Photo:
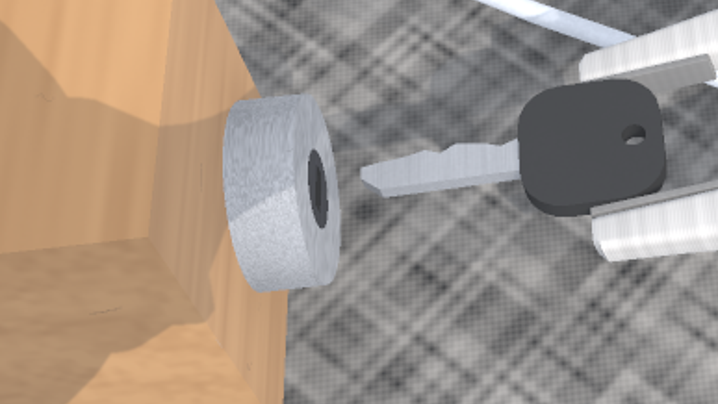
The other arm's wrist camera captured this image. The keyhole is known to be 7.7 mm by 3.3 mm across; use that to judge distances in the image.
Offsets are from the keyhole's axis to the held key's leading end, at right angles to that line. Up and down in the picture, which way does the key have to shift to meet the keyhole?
Down
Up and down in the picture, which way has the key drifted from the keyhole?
Up
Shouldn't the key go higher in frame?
No
